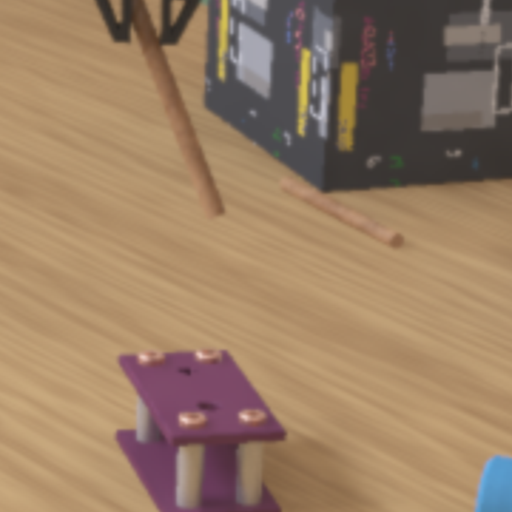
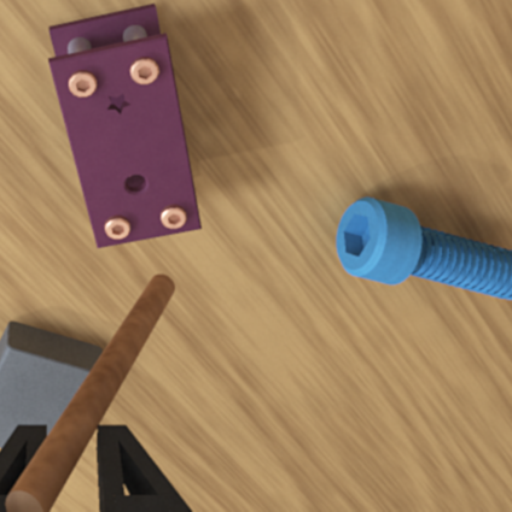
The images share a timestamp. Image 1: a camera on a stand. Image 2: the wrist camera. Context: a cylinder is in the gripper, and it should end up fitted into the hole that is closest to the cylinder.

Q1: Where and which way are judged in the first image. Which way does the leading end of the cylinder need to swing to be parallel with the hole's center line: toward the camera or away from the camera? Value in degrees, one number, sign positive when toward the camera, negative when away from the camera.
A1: -14.8
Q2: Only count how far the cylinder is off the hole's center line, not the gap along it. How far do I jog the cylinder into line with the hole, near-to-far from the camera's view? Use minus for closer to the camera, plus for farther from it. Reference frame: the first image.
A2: -6.1 mm
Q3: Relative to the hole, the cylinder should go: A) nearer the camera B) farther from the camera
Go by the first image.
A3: A
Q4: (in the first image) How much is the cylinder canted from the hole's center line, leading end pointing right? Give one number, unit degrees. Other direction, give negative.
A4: 24.1
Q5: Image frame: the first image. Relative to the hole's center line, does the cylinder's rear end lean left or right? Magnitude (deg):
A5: left, 24.1 degrees
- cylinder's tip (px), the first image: (217, 216)
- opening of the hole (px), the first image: (209, 405)
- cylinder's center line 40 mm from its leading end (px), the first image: (141, 21)
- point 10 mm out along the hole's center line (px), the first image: (212, 358)
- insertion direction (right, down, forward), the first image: [-0.07, 0.91, 0.42]
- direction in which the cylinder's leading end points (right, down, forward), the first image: [0.36, 0.92, 0.18]
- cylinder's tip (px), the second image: (162, 285)
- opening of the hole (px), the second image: (136, 184)
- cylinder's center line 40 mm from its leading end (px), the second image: (65, 444)
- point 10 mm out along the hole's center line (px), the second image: (141, 213)
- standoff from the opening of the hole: 37.1 mm
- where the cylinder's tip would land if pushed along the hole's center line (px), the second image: (136, 159)
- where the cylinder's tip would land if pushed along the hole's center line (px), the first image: (208, 394)
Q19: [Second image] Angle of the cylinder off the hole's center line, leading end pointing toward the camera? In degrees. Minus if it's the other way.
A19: -20.3
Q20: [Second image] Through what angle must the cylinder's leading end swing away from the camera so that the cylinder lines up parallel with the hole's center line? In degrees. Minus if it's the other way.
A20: -20.3
